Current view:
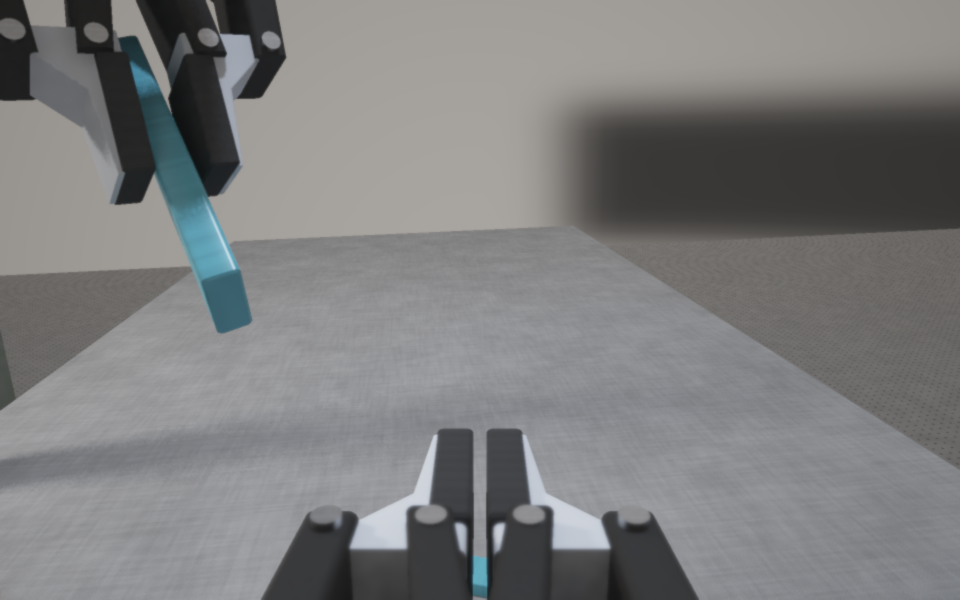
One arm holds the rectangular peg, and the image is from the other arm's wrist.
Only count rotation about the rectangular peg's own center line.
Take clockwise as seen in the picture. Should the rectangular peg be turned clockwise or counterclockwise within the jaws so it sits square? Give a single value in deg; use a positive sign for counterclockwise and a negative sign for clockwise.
-15
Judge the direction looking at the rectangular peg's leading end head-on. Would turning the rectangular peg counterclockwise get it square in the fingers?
no
